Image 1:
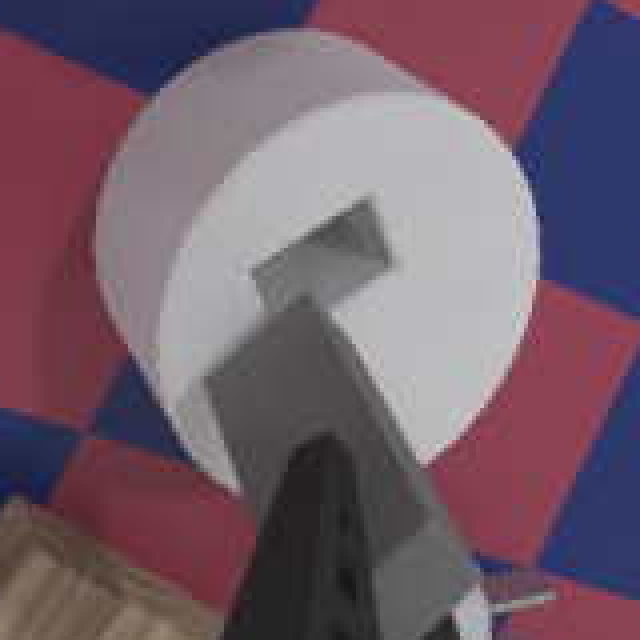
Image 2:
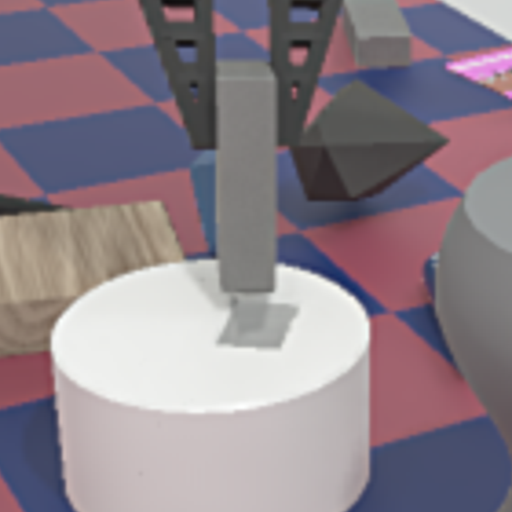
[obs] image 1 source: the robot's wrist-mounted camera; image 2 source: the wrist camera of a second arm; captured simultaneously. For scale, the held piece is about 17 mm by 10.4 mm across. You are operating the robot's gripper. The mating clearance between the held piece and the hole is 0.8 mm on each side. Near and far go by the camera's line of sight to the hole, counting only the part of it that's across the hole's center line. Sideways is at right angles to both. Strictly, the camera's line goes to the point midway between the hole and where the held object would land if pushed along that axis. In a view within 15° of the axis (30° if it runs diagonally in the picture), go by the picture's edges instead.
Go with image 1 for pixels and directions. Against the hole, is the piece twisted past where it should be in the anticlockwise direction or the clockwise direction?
anticlockwise
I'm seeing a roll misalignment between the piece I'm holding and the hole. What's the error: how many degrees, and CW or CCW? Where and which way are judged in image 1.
16° CCW
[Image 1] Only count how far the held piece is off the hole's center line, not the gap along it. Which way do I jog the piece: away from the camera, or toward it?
toward
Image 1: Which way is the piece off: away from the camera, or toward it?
away
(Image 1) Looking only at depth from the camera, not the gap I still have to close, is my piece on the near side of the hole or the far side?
It's on the far side.
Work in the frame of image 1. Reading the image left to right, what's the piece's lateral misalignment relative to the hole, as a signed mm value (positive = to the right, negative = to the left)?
-11.8 mm
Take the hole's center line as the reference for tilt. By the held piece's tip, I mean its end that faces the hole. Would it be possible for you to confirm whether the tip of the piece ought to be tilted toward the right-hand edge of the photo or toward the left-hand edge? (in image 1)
It ought to be tilted toward the left-hand edge.
